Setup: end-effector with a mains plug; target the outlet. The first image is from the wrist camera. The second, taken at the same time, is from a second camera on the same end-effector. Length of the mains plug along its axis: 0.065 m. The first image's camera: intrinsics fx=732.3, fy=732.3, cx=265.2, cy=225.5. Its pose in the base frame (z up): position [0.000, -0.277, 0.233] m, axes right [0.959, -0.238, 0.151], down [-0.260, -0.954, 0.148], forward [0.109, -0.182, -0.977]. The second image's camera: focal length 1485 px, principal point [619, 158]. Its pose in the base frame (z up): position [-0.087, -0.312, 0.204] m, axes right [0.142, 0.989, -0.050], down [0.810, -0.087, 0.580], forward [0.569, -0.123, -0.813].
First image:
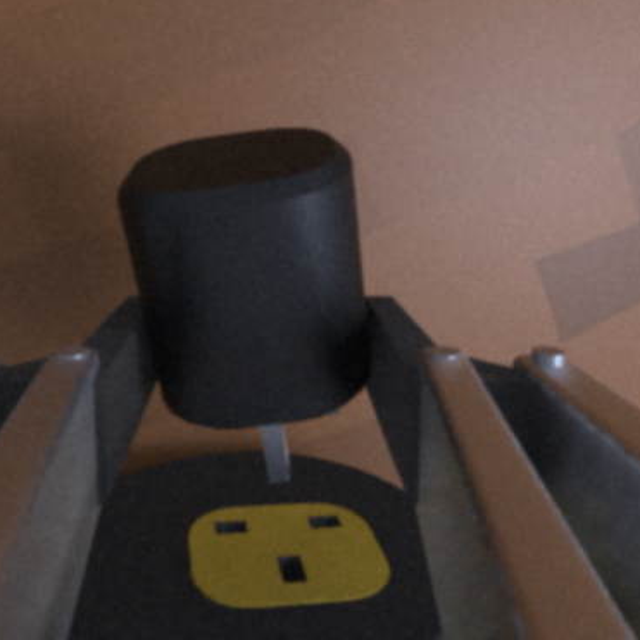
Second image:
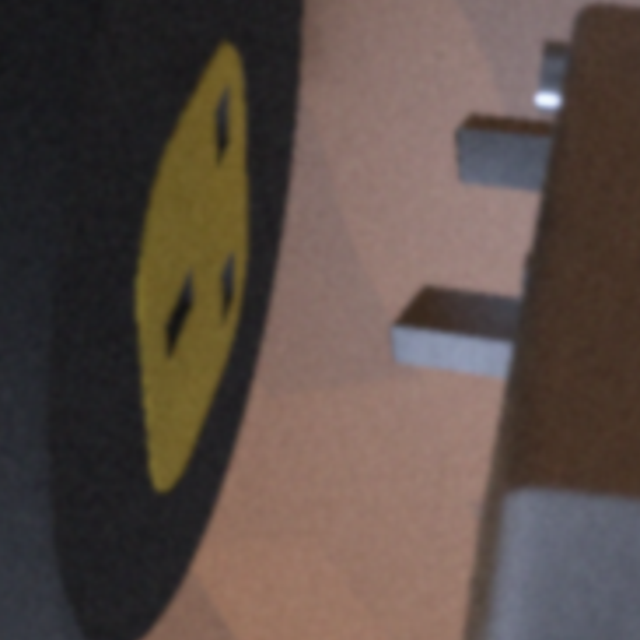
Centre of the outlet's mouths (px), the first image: [285, 548]
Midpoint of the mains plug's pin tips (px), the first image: [278, 445]
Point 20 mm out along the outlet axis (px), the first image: [288, 462]
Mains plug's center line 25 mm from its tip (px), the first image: [262, 346]
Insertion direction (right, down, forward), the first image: [-0.03, 0.99, 0.15]
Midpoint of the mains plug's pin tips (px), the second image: [434, 283]
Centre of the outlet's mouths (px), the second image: [201, 265]
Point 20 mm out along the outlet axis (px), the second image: [393, 290]
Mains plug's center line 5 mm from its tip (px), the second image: [480, 289]
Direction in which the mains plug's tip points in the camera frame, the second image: [-0.96, -0.10, 0.26]
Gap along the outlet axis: 2.43 cm
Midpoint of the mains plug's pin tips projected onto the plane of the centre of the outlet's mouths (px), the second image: [197, 252]
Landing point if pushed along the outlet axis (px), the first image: [275, 551]
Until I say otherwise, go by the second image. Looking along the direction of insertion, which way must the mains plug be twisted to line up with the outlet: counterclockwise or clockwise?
counterclockwise
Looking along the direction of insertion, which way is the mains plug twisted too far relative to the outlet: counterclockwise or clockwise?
clockwise
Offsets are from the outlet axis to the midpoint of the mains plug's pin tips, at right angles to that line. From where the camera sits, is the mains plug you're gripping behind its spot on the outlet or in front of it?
In front
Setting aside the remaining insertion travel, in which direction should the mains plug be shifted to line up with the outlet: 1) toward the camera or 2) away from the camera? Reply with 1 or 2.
2
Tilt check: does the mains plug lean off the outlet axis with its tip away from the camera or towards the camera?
Away
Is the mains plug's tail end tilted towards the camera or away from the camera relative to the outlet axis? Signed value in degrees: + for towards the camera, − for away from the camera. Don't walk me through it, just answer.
17
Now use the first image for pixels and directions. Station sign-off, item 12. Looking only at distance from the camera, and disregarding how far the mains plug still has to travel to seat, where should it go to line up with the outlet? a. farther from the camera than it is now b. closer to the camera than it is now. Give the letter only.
a
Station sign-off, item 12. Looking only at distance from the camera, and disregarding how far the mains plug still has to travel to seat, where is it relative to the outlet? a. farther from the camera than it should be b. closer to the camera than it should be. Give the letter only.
b
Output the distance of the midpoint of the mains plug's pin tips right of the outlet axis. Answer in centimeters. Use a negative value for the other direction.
-0.22
